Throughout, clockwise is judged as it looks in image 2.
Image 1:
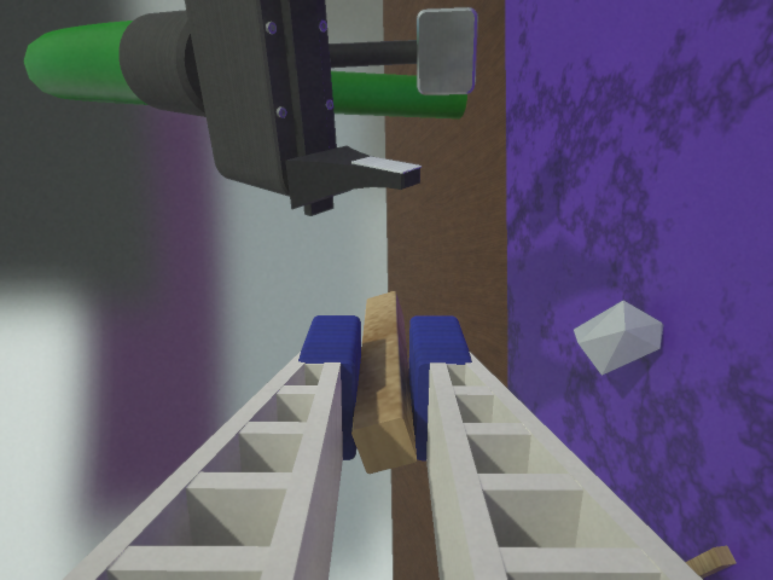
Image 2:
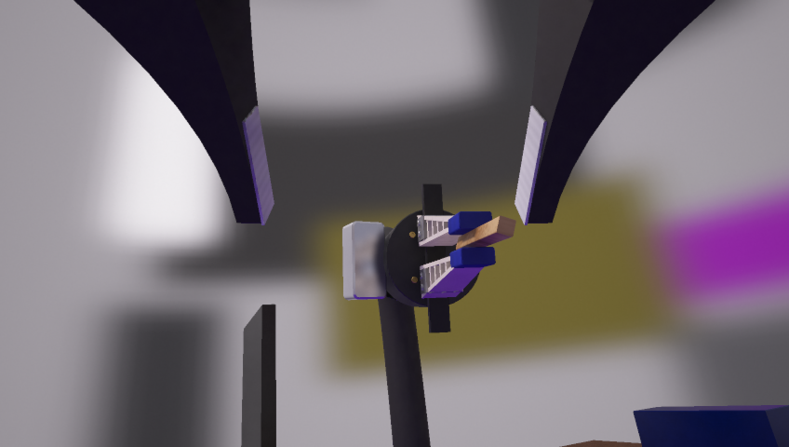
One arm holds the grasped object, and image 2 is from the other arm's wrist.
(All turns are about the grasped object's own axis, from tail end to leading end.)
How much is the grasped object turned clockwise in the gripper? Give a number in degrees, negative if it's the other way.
17
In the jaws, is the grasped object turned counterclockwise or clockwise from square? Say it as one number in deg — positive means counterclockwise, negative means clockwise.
-17
